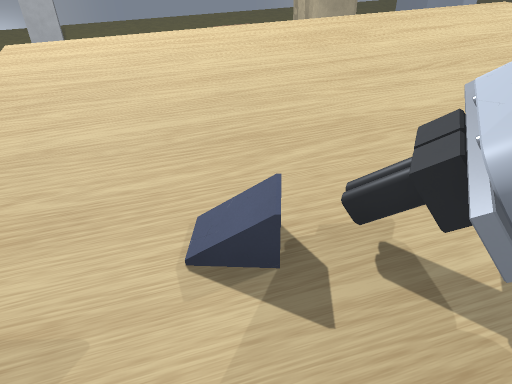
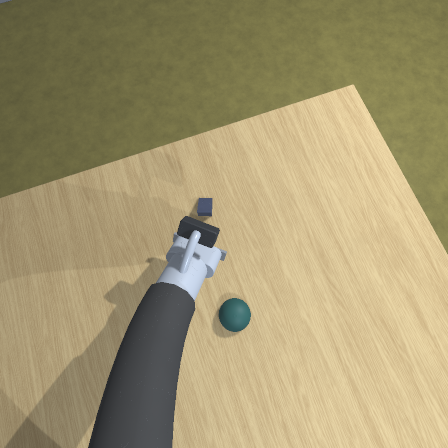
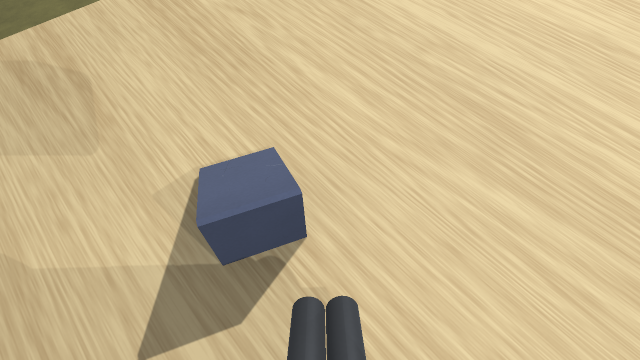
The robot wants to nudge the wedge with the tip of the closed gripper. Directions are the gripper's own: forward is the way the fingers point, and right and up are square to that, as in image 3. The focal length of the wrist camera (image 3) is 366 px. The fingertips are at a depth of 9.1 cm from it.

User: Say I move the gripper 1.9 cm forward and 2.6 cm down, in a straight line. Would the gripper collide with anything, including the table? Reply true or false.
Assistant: true

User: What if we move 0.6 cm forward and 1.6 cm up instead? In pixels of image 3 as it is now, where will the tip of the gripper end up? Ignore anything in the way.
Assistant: [323, 248]

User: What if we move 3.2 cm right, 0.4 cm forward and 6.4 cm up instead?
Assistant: [477, 42]

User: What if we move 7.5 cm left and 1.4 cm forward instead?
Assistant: [62, 290]
